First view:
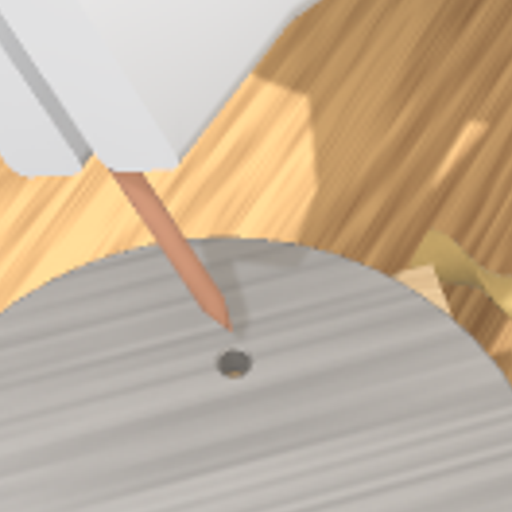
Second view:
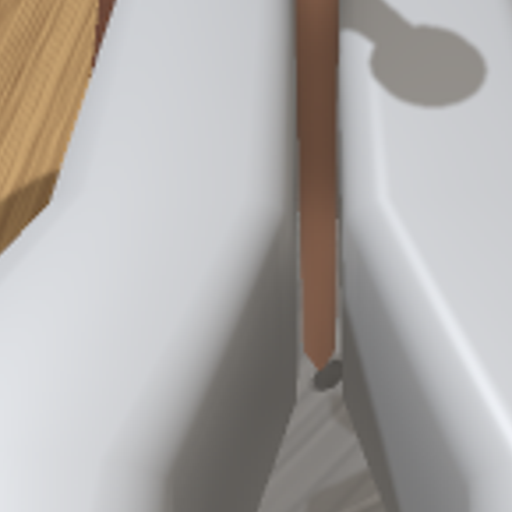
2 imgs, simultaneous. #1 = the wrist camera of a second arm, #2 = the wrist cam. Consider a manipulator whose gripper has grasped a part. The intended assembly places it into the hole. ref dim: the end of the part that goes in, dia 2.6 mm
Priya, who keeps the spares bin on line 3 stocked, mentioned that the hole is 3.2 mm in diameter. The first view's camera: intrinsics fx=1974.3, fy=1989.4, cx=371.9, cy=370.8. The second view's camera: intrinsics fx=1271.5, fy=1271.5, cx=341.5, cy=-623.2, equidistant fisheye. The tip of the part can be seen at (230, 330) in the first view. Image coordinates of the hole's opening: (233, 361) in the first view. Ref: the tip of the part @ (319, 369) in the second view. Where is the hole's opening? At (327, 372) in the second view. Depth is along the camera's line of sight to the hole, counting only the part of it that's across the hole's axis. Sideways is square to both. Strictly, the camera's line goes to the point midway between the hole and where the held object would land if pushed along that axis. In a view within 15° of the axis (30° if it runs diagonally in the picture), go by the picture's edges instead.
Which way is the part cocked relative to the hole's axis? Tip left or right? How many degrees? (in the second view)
21 degrees left
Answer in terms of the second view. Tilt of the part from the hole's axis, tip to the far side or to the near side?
far side
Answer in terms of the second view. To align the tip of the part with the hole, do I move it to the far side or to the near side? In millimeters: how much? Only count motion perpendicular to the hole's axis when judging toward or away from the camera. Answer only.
2 mm to the far side
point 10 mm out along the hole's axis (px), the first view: (230, 312)
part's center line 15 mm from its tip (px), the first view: (160, 223)
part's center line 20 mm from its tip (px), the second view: (318, 235)
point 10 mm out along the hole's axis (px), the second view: (259, 312)
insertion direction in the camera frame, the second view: [0.53, 0.84, 0.12]
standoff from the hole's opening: 3 mm
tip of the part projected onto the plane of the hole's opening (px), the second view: (338, 385)
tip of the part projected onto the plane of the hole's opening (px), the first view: (231, 343)
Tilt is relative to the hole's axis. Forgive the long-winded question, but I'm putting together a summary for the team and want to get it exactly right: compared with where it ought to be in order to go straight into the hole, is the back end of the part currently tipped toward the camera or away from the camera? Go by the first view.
Away
